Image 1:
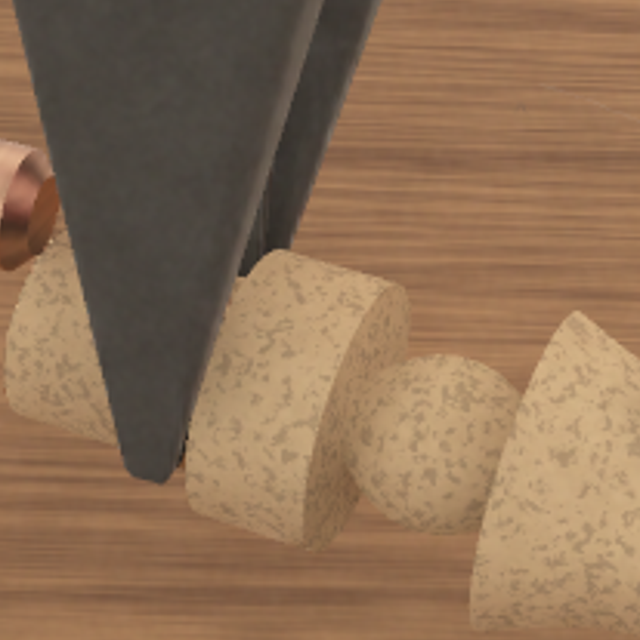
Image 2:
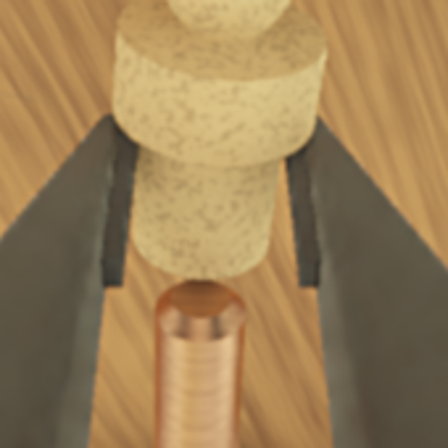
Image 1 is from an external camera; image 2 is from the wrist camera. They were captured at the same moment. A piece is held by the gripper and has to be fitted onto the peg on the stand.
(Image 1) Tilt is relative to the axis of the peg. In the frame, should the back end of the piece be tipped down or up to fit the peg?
up
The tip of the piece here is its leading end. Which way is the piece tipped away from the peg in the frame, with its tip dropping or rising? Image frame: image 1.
rising
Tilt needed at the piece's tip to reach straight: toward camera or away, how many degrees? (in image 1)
Toward, 2.8°
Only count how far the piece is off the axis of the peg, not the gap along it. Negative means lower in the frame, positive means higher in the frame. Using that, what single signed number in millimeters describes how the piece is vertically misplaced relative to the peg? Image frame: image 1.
-9.2 mm
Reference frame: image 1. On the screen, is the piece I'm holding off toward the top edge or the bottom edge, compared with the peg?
bottom
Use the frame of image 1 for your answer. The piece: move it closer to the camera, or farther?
Closer
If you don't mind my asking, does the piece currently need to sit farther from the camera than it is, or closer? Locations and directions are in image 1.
closer
